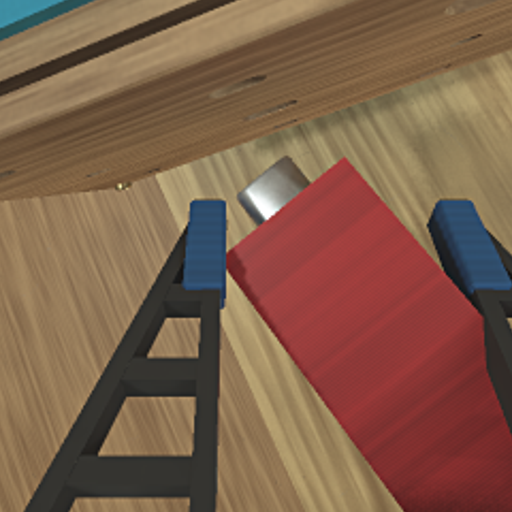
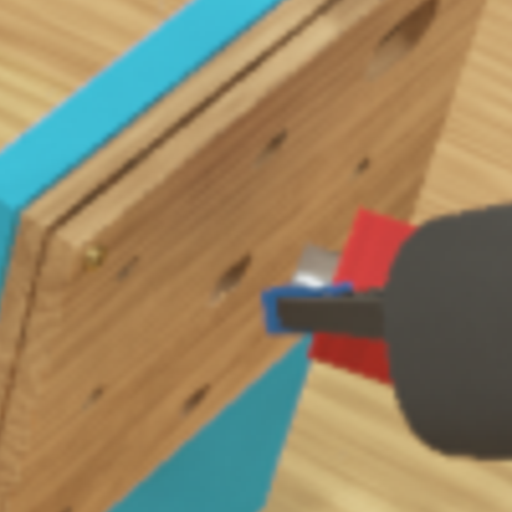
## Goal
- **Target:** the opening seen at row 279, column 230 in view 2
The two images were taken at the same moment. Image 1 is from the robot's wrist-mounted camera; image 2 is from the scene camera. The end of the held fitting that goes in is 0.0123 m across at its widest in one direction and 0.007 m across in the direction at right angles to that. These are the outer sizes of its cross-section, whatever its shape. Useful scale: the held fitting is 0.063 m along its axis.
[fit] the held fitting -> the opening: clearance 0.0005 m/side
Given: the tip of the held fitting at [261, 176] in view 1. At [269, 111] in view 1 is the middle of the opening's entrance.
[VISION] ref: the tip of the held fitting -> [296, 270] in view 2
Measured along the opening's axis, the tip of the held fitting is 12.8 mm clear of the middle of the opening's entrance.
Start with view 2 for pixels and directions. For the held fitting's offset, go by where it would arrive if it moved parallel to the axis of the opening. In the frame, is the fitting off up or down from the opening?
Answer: up
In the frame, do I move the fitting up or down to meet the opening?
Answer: down
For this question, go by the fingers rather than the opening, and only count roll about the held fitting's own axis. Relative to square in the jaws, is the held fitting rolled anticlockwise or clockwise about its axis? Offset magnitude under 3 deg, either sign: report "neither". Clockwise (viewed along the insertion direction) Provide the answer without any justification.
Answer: anticlockwise
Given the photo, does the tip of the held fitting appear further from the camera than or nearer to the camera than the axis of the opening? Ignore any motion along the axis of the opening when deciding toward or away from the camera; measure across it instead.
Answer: nearer
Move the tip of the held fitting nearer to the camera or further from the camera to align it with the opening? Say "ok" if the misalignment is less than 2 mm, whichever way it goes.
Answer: further
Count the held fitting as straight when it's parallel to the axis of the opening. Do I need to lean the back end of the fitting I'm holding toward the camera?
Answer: Yes.
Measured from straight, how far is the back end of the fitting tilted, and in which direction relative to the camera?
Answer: 15°, away from the camera
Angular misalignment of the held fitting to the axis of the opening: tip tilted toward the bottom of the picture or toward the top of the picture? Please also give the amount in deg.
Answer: down, 15 deg
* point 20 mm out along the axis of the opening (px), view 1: [301, 201]
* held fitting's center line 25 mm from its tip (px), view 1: [354, 293]
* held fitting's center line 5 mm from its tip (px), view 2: [324, 279]
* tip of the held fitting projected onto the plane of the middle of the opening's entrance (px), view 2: [235, 232]
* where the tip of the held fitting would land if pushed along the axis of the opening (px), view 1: [239, 109]
